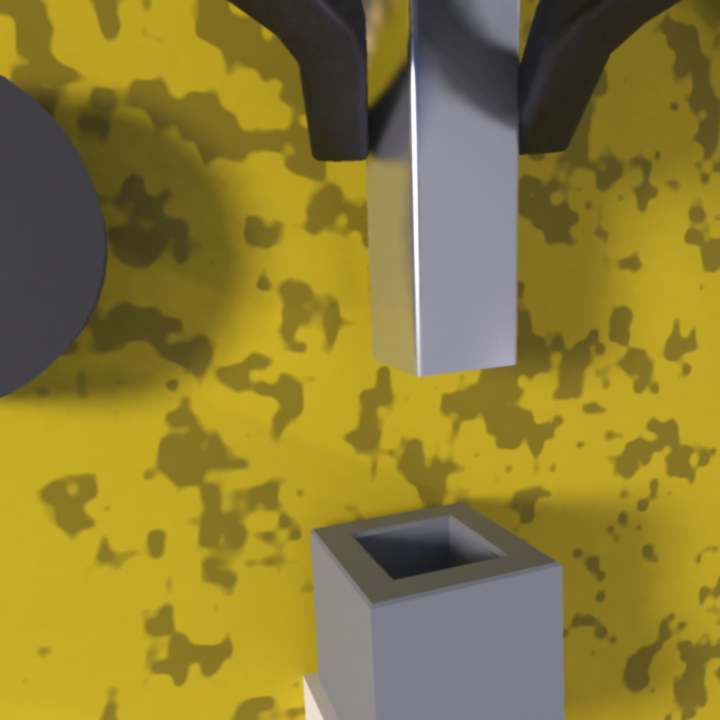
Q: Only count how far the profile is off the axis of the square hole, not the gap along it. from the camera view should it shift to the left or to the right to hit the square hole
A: to the left
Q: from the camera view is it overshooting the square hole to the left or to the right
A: to the right
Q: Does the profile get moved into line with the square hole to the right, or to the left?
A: left
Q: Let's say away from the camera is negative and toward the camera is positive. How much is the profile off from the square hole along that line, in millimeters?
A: -2 mm
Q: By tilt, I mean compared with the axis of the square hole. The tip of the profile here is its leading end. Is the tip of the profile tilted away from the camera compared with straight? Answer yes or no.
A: yes
